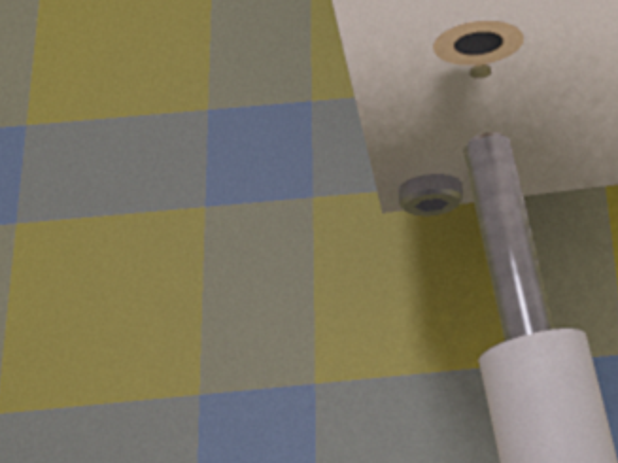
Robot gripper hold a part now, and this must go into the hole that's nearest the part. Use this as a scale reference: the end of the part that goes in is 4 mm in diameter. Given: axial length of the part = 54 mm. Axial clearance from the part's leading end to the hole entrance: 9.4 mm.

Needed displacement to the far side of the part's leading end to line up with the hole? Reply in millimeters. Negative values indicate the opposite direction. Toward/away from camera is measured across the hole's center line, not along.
0.4

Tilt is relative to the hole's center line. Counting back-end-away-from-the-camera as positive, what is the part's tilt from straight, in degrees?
2.0 degrees

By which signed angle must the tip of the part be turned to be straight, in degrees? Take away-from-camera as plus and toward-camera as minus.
+2.0°

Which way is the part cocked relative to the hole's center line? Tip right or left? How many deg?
left, 5.6°

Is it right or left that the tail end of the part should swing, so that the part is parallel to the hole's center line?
left

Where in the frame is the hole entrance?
(478, 43)

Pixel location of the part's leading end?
(485, 139)

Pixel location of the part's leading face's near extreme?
(484, 133)

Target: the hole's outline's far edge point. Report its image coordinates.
(480, 55)

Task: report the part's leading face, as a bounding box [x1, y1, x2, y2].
[468, 132, 501, 146]

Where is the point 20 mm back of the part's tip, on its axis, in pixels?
(538, 374)

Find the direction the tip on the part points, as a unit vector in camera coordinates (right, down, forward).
[-0.23, -0.83, 0.50]

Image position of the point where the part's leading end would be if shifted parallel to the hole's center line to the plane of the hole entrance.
(473, 41)
